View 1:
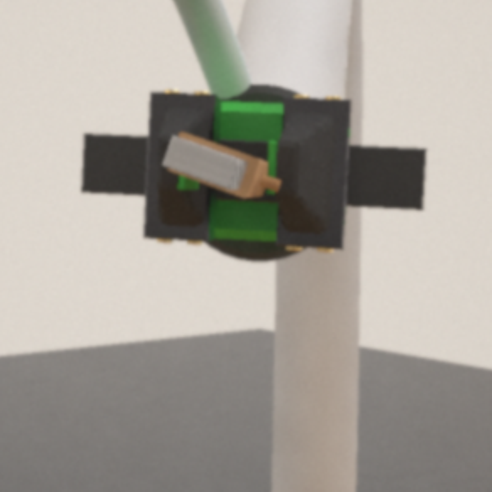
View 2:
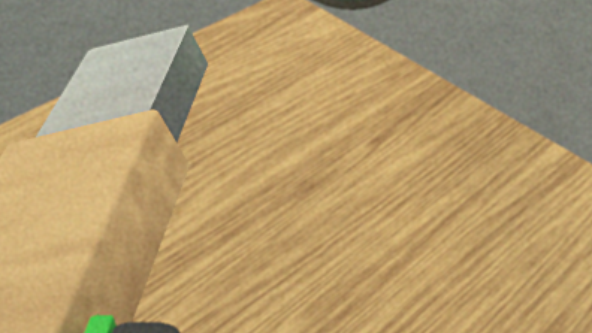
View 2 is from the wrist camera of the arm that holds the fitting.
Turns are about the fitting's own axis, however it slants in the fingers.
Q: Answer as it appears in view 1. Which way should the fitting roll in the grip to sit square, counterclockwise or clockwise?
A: counterclockwise
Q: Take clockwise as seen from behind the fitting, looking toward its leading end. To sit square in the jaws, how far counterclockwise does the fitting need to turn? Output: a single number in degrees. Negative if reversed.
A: -17.0
